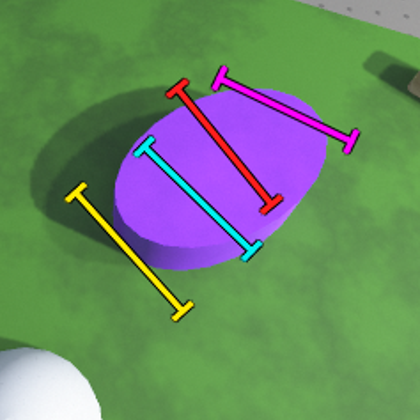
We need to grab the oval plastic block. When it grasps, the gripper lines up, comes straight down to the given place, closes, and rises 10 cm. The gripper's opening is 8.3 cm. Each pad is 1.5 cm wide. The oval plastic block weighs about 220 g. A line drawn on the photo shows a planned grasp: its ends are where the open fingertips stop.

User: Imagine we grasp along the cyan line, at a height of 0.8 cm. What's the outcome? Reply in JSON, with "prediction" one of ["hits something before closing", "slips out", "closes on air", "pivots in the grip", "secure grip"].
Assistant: {"prediction": "secure grip"}
